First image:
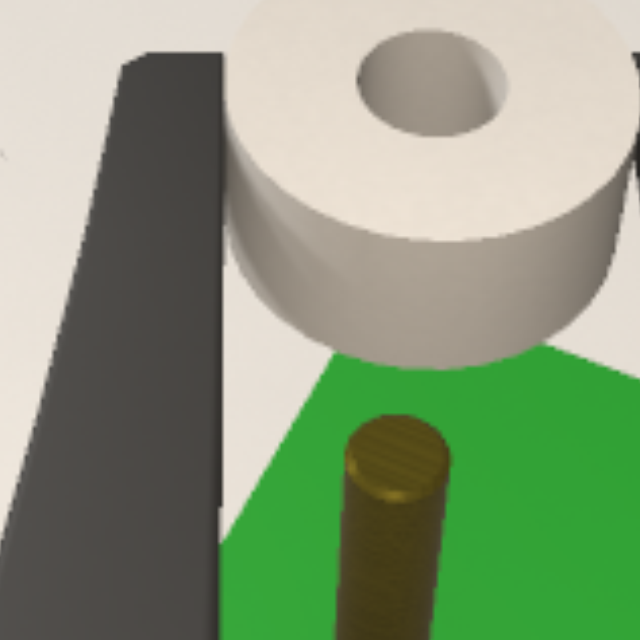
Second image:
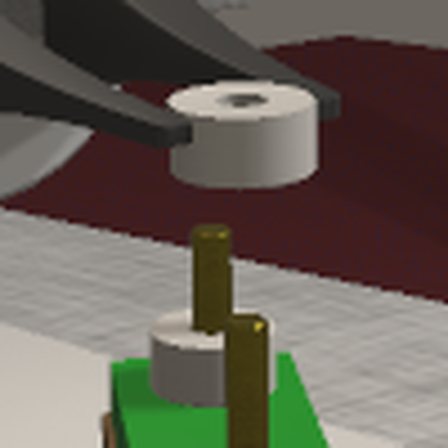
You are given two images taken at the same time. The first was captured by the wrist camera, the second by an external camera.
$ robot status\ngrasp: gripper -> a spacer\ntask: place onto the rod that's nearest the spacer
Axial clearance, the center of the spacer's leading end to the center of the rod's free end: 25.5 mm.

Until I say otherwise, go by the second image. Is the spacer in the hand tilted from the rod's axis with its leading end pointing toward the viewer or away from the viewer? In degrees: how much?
0°
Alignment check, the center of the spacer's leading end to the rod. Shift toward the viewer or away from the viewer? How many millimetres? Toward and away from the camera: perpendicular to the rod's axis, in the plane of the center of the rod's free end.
toward, 0.4 mm
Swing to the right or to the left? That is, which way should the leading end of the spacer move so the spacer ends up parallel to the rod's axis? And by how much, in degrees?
0°
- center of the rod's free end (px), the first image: (398, 452)
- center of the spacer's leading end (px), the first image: (420, 216)
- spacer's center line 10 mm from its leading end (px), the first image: (430, 102)
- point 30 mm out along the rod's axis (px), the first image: (423, 160)
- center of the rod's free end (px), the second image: (246, 319)
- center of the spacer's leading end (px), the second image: (242, 169)
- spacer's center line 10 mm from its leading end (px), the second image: (241, 109)
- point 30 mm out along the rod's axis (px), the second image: (244, 143)
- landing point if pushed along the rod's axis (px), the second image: (244, 318)
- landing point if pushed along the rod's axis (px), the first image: (399, 459)
